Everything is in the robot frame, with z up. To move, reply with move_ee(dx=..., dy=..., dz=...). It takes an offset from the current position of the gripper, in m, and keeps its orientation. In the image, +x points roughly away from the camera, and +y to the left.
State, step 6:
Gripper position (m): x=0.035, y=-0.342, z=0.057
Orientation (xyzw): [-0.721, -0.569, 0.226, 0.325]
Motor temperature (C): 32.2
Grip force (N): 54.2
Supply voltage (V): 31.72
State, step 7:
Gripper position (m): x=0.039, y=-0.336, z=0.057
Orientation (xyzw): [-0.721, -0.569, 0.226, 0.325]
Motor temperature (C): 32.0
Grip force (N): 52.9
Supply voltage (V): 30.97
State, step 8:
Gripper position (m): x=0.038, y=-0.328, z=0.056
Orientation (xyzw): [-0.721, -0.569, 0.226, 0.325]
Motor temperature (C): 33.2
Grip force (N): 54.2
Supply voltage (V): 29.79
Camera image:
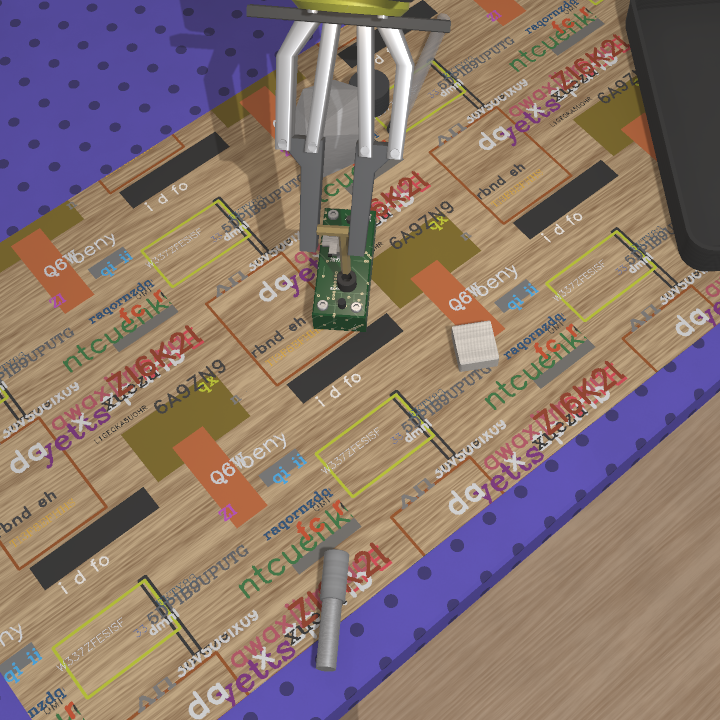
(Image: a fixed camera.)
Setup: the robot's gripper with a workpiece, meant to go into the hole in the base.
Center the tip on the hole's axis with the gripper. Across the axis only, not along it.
move_ee(dx=0.000, dy=0.000, dz=0.000)
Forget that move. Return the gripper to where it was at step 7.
move_ee(dx=0.001, dy=-0.008, dz=0.001)
